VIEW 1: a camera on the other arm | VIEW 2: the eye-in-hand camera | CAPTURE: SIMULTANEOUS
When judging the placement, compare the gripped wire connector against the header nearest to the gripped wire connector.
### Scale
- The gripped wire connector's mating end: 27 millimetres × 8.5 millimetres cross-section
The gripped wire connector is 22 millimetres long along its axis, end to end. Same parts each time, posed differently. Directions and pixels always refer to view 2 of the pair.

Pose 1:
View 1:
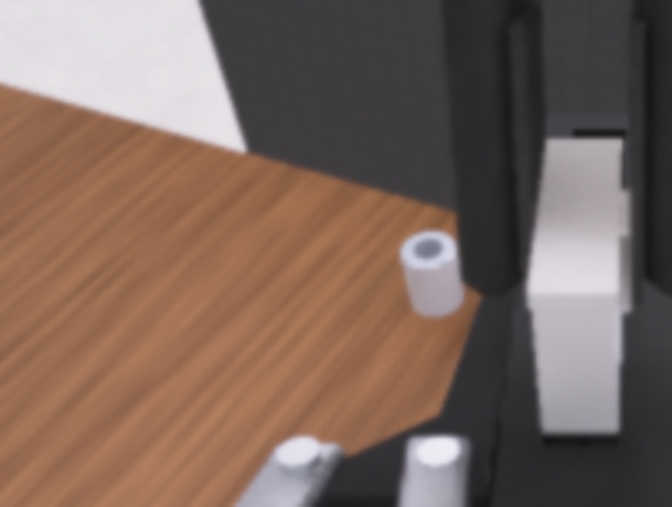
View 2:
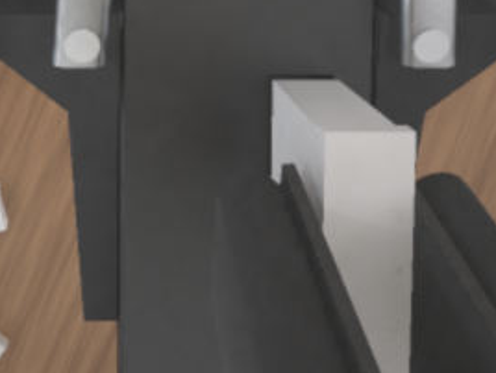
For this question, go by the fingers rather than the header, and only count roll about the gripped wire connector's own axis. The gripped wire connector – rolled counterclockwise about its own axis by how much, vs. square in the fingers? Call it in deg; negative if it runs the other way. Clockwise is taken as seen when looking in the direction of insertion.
0.0
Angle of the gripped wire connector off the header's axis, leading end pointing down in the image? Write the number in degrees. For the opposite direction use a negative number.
0.0
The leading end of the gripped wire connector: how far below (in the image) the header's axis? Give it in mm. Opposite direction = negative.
0.0
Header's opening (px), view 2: [299, 174]

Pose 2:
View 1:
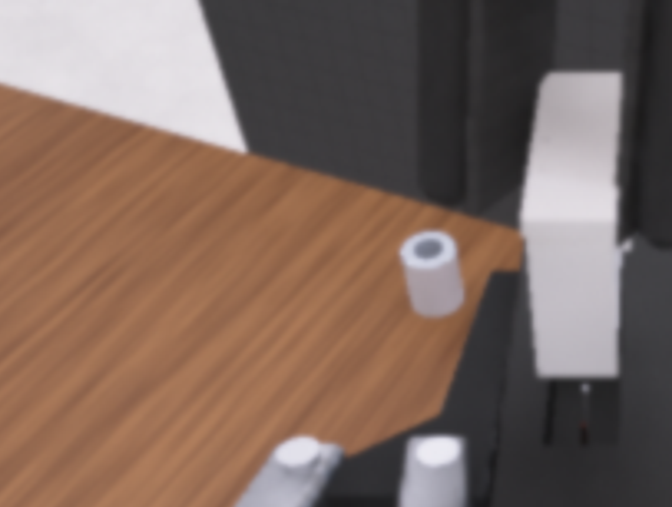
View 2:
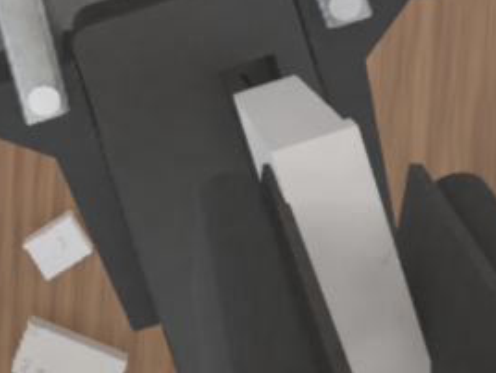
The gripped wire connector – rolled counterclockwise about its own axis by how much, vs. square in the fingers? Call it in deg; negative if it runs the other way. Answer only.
+18.0
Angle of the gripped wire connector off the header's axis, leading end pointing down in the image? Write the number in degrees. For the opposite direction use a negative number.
0.0
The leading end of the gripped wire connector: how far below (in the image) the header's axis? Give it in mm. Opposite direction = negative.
0.0
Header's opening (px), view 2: [272, 148]

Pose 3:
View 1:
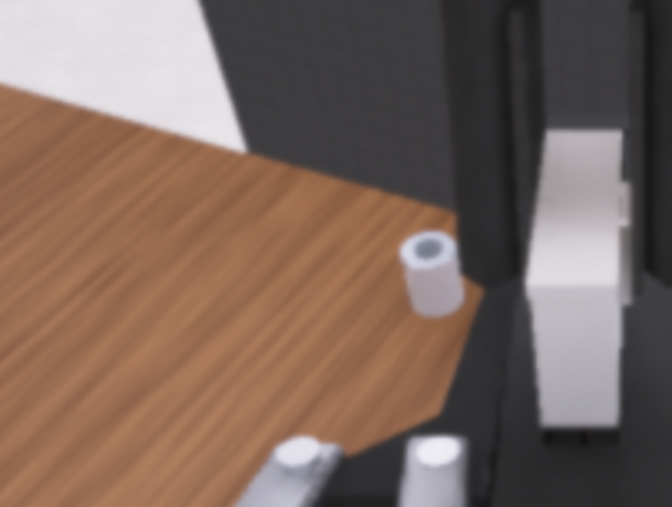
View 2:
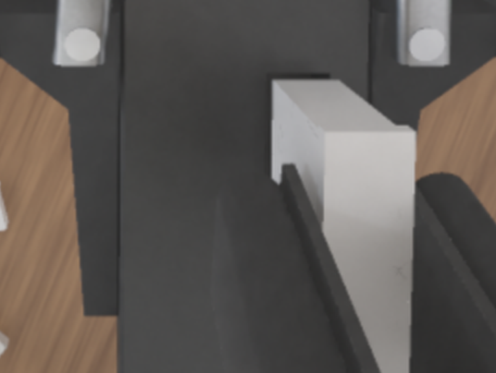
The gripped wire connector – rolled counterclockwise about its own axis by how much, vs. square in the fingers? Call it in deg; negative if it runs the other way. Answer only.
0.0
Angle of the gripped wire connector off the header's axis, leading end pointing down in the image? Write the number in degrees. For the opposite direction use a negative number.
0.0
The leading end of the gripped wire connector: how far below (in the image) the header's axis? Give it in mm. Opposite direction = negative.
-0.1
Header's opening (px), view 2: [296, 170]
